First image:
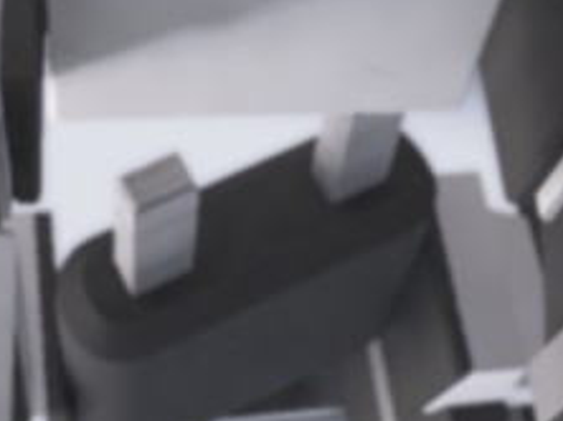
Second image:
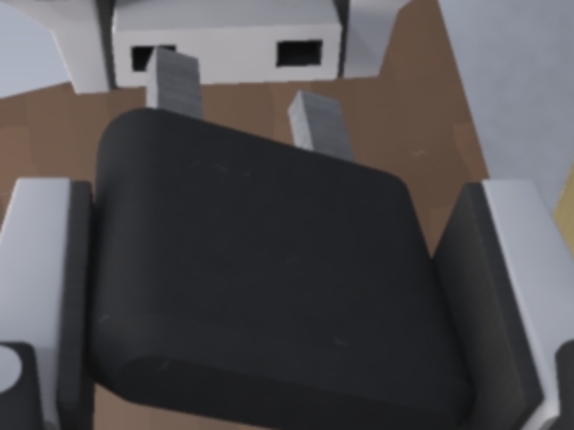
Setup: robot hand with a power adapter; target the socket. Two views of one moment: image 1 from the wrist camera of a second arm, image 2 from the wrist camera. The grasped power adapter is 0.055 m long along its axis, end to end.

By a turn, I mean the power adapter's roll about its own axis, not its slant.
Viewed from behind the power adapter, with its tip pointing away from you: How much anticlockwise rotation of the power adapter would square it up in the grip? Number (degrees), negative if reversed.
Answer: 19
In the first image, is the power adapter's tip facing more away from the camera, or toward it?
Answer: toward
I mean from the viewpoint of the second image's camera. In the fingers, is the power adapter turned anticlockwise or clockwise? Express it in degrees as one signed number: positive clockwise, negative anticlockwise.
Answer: 19
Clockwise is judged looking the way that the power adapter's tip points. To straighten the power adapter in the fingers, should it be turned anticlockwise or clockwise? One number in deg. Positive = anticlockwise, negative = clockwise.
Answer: 19
